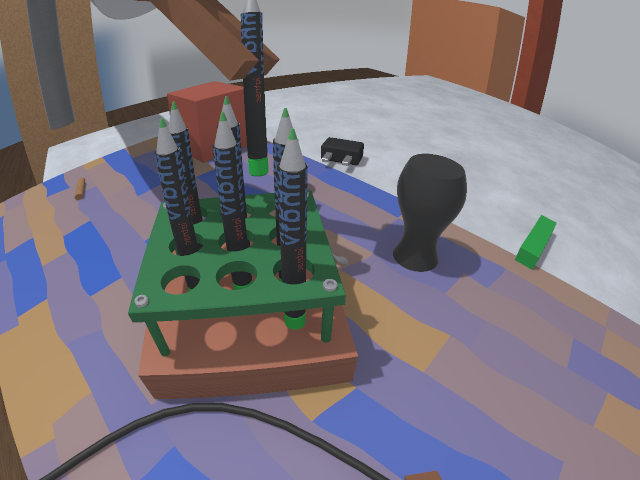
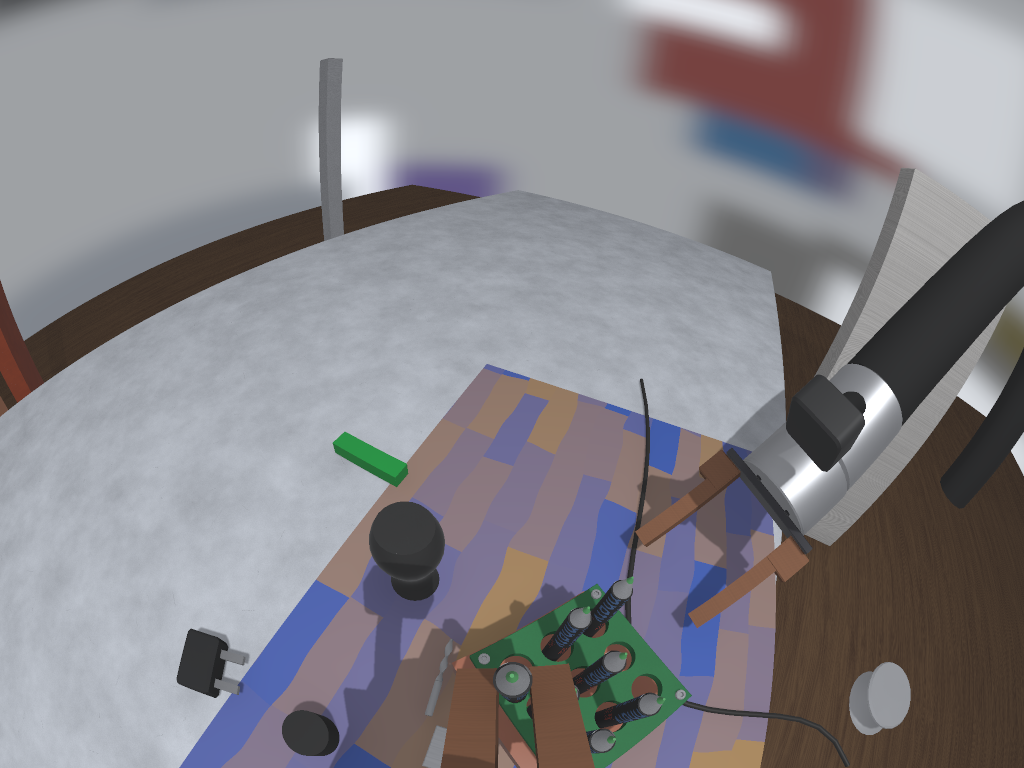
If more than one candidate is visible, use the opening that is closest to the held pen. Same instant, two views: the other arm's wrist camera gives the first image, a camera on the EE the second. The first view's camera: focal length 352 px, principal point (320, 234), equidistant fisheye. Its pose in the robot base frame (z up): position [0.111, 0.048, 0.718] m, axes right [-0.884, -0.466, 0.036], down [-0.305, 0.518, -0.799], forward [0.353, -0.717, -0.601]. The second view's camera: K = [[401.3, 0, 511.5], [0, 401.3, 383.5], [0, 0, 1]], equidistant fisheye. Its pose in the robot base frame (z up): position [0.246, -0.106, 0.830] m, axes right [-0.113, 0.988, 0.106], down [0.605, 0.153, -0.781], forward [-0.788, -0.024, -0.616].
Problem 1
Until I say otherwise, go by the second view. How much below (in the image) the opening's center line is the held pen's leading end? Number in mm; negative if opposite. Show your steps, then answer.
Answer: Leading end at (515, 692), opening at (517, 669)
Gap along the axis ≈ 16.1 mm
Pushed straight in, it lands at (511, 696)
Its miss has a component of 27.7 px down in the image
Scale that way ≈ 1.8 px/mm
Offset = 27.7 / 1.8 = 15.4 mm
Final answer: +15.4
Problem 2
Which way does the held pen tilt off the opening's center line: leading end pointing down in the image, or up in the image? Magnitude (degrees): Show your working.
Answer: Leading end at (515, 692)
50 mm back along its center line: (514, 687)
If it were straight, that would be at (531, 675)
The difference has a component of 11.4 px down in the image
At about 2.58 px/mm, that's 11.4 / 2.58 = 4.4 mm
Its top leans asin(4.4 / 50) = 5° that way, so its leading end points up in the image
Final answer: up, 5 degrees
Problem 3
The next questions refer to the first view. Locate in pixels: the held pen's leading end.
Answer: (258, 174)
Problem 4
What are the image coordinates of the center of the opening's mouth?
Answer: (282, 207)
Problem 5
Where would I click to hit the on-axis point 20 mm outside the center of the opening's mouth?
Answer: (281, 175)
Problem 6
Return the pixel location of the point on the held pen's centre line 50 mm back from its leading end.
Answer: (253, 81)
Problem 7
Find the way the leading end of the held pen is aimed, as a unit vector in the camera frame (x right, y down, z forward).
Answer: [0.00, 0.88, 0.48]
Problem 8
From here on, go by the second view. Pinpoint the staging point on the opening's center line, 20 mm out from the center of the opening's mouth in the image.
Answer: (522, 661)
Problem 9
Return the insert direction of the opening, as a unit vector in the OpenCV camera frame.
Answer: [-0.11, 0.78, 0.62]
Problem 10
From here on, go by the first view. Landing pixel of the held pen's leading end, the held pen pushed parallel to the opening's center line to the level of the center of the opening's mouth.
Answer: (260, 199)
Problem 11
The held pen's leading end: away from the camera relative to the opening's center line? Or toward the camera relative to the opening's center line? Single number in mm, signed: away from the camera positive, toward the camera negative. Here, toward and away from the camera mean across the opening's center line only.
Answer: +10.2
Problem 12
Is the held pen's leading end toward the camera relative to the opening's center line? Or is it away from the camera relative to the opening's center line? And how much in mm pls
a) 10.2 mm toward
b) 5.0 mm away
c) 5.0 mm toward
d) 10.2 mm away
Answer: d
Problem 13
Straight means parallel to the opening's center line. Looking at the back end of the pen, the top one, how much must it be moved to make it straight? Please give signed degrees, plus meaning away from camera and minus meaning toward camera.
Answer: -9°
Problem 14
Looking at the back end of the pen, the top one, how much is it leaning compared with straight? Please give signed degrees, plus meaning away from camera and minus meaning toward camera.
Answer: +9°
